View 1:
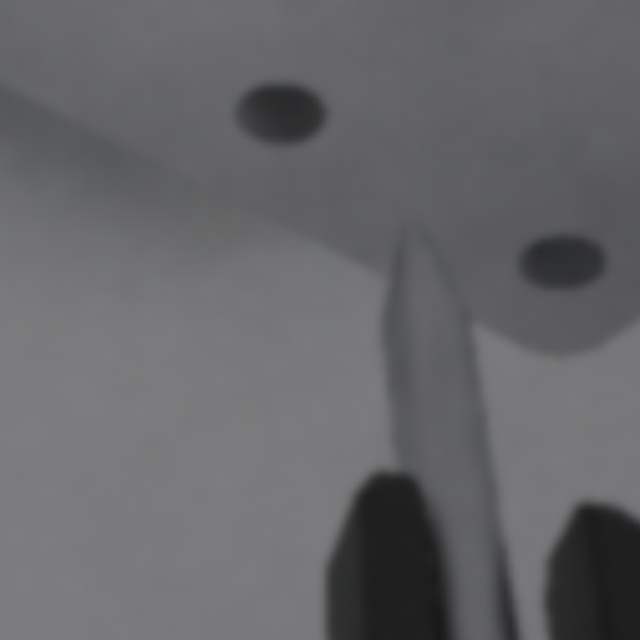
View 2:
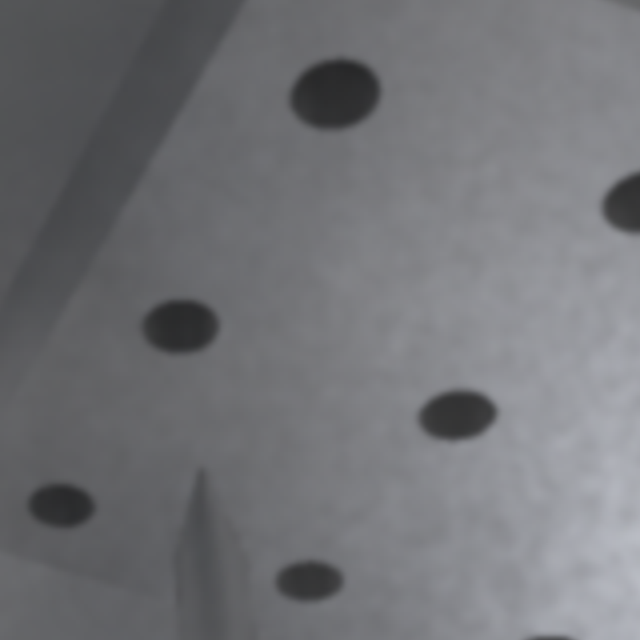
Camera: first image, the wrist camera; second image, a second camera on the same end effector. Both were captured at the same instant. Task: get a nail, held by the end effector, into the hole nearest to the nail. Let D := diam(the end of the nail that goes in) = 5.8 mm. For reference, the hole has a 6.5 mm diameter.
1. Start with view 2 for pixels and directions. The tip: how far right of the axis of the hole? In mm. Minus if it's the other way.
+0.8
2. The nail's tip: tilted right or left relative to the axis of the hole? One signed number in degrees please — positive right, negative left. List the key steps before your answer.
Tip at (202, 471)
10 mm back along its center line: (212, 573)
If it were straight, that would be at (211, 569)
The difference has a component of 0.4 px right
At about 13.08 px/mm, that's 0.4 / 13.08 = 0.0 mm
Its rear end leans asin(0.0 / 10) = 0° that way
So: 0
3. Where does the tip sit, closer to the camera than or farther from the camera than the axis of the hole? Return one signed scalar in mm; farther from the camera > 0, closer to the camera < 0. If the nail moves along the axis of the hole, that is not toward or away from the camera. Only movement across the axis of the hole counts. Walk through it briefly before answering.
View 2: tip at (202, 471), hole at (180, 327)
View 1: tip at (411, 215), hole at (280, 114)
Let g be the gap along the axis, d the offset away from view 2's camera, and s the offset to the right in view 2
s ≈ 0.8 mm
In view 2 it looks 12.1 mm out along the axis: 0.69 g + 0.72 d = 12.1
In view 1 it looks 8.6 mm across the axis (right is positive): 0.99 d + 0.14 s = 8.6
Solving: g = 8.6 mm, d = 8.6 mm
So: +8.6
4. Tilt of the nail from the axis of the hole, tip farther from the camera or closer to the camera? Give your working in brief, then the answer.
If it were straight, the nail would be seen about 49° from end-on
It's seen about 52° from end-on
Its rear end leans 52 - 49 = 3° farther from the camera, so its tip points closer to the camera
So: Closer
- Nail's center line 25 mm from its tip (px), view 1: (456, 562)
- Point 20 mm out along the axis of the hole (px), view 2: (195, 514)
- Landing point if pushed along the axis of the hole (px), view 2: (196, 397)
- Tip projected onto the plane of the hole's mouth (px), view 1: (404, 120)
